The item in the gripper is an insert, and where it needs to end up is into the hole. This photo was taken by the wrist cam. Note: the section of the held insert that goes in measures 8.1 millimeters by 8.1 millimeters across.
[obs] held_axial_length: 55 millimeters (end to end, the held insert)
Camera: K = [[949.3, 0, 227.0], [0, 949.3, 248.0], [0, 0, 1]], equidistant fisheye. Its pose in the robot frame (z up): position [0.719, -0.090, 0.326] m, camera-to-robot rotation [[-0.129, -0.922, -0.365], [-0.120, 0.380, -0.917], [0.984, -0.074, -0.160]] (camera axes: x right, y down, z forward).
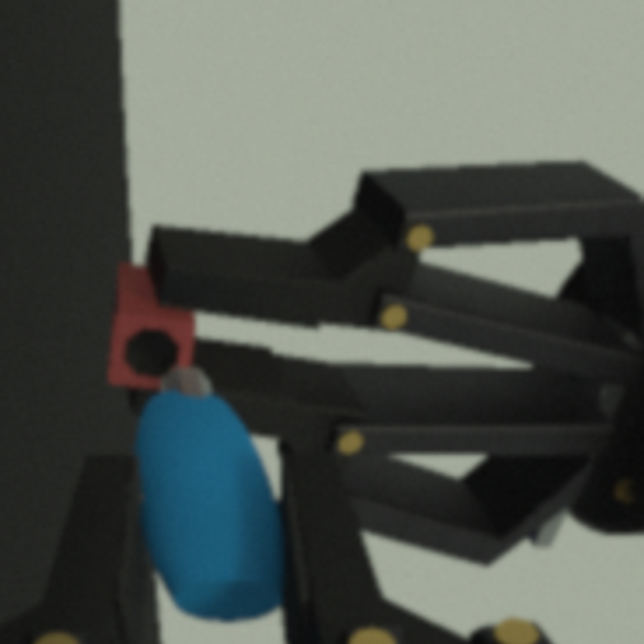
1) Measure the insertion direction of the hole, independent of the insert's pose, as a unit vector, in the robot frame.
[0.00, -0.98, -0.20]

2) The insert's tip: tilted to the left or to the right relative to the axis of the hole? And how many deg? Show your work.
Tip at (183, 386)
50 mm back along its center line: (222, 577)
If it were straight, that would be at (199, 578)
The difference has a component of 23.6 px to the right
At about 7.94 px/mm, that's 23.6 / 7.94 = 3.0 mm
Its back end leans asin(3.0 / 50) = 3° that way, so its tip points to the left
Answer: 3 degrees left

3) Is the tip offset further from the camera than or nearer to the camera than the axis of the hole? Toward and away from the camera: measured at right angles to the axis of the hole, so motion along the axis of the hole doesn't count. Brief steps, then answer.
Tip at (183, 386), hole at (151, 353)
Gap along the axis ≈ 0.4 mm
Pushed straight in, it lands at (183, 385)
Its miss has a component of 33.7 px further from the camera
Scale that way ≈ 5.18 px/mm
Offset = 33.7 / 5.18 = 6.5 mm
Answer: Further

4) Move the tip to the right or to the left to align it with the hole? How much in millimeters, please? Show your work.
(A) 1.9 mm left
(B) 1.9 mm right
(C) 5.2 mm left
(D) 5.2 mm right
Tip at (183, 386), hole at (151, 353)
Gap along the axis ≈ 0.4 mm
Pushed straight in, it lands at (183, 385)
Its miss has a component of 30.6 px to the right
Scale that way ≈ 5.89 px/mm
Offset = 30.6 / 5.89 = 5.2 mm
Answer: C

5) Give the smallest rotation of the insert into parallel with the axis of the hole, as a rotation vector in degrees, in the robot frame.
[-3, 0, 0]
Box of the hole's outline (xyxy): [123, 328, 179, 377]
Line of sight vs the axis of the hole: 27 degrees
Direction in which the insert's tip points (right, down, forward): [-0.14, -0.36, 0.92]
